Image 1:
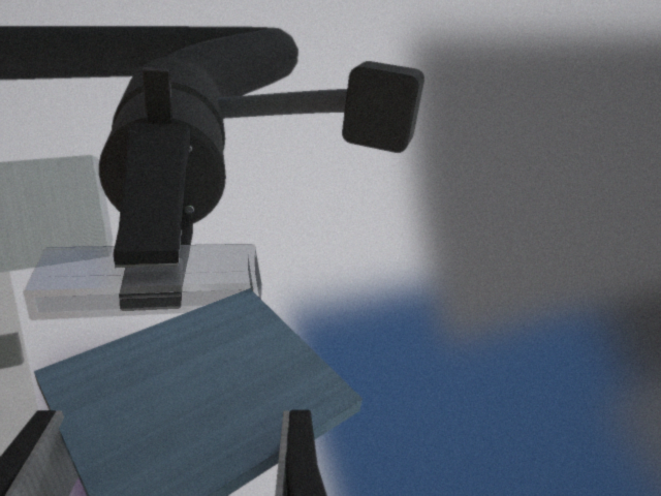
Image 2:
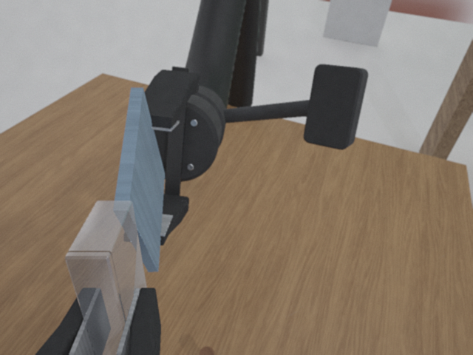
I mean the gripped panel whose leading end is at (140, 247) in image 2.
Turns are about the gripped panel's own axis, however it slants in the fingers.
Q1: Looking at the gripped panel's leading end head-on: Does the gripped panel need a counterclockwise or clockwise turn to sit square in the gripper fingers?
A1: Clockwise
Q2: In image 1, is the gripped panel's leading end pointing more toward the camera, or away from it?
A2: Away
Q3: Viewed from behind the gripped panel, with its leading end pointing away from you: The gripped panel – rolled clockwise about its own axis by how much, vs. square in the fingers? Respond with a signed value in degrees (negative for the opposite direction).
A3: 9
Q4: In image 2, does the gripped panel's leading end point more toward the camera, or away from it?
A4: Toward
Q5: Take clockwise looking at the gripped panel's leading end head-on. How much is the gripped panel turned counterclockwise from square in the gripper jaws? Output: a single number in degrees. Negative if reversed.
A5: 9
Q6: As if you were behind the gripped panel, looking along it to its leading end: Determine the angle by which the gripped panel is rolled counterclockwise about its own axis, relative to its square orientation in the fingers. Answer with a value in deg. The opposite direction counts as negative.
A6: -9
